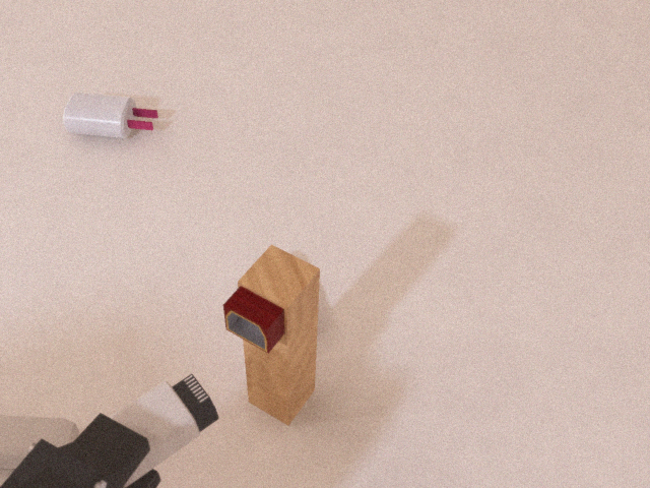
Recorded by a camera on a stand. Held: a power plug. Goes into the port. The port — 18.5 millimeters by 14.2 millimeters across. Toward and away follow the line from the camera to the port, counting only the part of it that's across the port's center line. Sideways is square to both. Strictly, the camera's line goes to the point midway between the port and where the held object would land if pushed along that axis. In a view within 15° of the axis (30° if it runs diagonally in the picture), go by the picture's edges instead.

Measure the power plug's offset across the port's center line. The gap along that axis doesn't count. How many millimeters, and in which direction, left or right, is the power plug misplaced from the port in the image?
4 mm, right
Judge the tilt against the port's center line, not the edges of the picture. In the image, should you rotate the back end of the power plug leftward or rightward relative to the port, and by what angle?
Rightward, 16°
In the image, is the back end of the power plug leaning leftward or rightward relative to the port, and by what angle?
Leftward, 16°
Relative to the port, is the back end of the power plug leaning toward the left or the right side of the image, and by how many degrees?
Toward the left side, 16 degrees
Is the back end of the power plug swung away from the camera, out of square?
Yes
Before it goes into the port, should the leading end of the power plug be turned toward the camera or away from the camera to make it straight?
away
